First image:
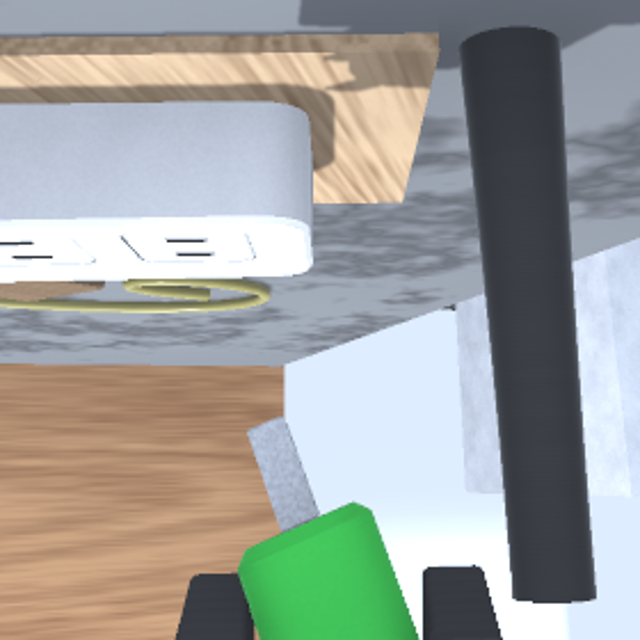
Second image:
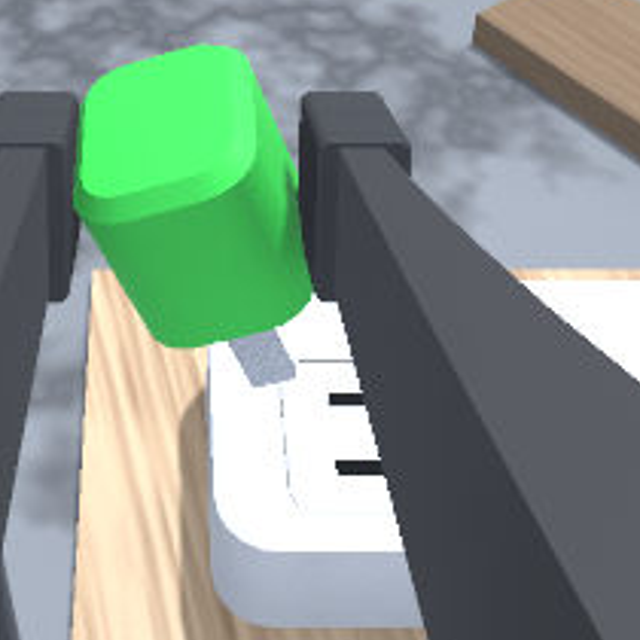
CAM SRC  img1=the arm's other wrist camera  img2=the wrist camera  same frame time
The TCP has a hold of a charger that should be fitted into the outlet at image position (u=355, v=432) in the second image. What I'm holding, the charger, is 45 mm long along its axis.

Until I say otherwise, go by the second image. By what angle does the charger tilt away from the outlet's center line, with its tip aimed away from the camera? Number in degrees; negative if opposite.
5
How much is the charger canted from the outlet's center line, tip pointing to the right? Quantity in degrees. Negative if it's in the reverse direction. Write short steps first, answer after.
Tip at [272, 342]
30 mm back along its center line: [199, 201]
If it were straight, that would be at [284, 185]
The difference has a component of 82.2 px to the left
At about 8.01 px/mm, that's 82.2 / 8.01 = 10.3 mm
Its back end leans asin(10.3 / 30) = 20° that way, so its tip points to the right
So: 20
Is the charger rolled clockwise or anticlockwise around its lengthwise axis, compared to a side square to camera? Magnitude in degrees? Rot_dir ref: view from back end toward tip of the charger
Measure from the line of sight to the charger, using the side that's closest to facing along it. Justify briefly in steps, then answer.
Across its tip, its midline runs from [250, 347] to [293, 337]
Square to the camera, that would run from [252, 353] to [292, 332]
So it's rolled about 18° clockwise
So: 18° clockwise
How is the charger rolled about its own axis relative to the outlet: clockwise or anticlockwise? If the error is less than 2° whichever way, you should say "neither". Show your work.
Across its tip, its midline runs from [250, 347] to [293, 337]
Matched to the outlet, that would run from [250, 347] to [293, 337]
So it's rolled about 0°
So: neither
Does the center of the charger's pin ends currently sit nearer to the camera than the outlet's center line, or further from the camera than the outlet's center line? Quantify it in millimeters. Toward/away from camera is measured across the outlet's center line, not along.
11.9 mm nearer
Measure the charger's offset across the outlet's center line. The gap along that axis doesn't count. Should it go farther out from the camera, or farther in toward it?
Farther out from the camera, 11.9 mm.
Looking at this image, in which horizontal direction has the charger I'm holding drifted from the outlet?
To the left.
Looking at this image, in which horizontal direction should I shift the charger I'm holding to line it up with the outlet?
To the right.
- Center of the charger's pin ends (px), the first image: [267, 425]
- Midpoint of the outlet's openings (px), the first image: [191, 247]
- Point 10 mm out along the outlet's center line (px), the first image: [189, 299]
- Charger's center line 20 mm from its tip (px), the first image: [308, 543]
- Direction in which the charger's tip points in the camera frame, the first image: [-0.38, -0.86, 0.34]
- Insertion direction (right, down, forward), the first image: [-0.03, -0.93, 0.36]
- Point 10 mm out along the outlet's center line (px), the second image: [361, 393]
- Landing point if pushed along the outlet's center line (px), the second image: [261, 483]
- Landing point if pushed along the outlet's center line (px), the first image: [269, 235]
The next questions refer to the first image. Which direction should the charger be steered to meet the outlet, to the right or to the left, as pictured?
It should be steered to the left.
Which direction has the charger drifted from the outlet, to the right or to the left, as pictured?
It has drifted to the right.
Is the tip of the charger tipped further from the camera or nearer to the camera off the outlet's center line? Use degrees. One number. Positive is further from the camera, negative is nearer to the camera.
4
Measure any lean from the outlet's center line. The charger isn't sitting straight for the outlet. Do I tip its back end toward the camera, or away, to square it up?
Away
